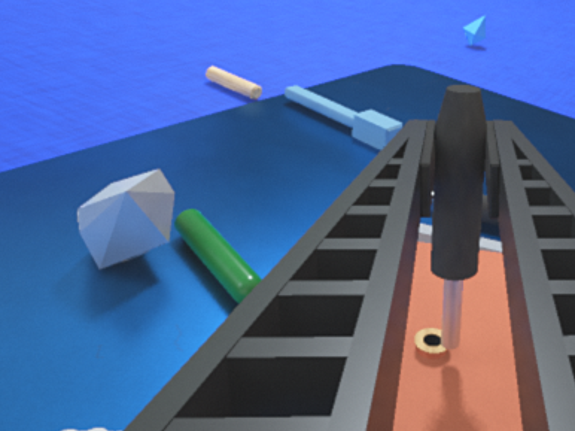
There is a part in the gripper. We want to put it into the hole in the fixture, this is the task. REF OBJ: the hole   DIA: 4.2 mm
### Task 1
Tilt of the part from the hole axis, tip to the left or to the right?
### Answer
right

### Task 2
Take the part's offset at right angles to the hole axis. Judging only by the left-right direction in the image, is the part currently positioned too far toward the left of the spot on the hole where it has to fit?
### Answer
No

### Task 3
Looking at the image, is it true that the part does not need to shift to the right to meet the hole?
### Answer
Yes

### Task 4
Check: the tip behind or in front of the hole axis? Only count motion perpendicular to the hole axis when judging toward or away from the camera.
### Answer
in front

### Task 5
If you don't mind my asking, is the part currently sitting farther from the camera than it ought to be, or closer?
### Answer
closer

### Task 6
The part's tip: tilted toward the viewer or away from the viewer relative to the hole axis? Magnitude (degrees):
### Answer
5° toward

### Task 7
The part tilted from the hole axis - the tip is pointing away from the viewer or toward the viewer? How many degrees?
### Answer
5° toward

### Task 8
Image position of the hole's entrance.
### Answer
(432, 340)

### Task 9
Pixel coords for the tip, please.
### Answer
(450, 345)

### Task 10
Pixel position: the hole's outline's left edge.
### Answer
(422, 338)

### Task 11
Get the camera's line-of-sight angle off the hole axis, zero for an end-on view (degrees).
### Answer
50

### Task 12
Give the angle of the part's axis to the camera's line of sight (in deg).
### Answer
55

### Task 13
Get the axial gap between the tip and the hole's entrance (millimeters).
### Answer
1.6

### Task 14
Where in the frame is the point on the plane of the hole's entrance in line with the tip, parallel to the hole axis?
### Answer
(449, 351)
